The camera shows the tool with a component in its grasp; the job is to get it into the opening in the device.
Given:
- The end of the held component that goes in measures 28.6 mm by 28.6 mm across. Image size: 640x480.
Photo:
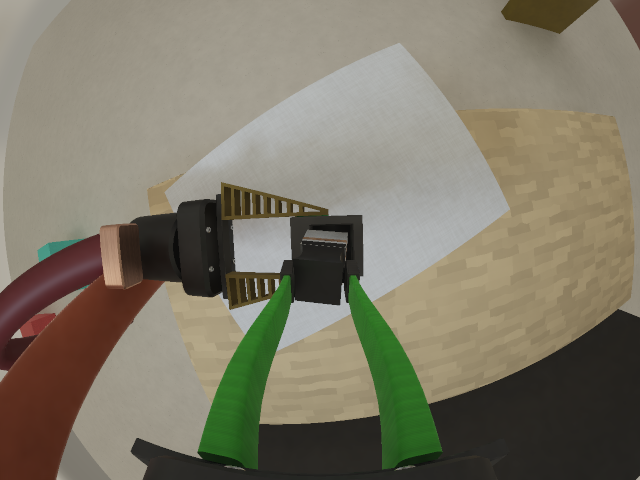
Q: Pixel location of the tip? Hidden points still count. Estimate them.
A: (327, 248)

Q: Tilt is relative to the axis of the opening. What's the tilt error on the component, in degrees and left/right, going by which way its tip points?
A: 7° right

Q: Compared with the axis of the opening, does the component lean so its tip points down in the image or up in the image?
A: Up

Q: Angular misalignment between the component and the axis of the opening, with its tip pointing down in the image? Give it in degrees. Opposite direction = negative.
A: -22

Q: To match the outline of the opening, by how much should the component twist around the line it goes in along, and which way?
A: Anticlockwise, 5°.

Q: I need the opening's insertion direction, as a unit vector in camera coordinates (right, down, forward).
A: [0.04, -0.08, 1.00]

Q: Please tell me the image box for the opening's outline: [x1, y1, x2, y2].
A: [310, 224, 353, 267]

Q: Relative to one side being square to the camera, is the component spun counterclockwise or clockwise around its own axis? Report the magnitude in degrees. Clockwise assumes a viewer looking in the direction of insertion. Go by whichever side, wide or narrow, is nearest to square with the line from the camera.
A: Counterclockwise, 12°

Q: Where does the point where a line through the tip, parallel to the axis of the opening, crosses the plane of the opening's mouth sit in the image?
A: (327, 247)

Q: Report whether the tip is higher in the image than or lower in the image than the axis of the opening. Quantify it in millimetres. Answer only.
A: Lower, 1 mm

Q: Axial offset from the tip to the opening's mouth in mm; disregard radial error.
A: Hard to tell when looking along the axis: probably 0 to 13 mm. A side view would help.

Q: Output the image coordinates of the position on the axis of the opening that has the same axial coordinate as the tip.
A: (332, 247)

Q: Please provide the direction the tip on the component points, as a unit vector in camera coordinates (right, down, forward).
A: [0.16, -0.45, 0.88]

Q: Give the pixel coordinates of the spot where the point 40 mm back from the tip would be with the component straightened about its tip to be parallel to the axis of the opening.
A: (326, 256)

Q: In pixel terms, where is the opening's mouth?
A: (332, 246)

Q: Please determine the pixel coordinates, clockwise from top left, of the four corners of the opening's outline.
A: (310, 226), (352, 224), (353, 265), (312, 267)

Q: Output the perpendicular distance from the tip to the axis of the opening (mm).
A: 4 mm
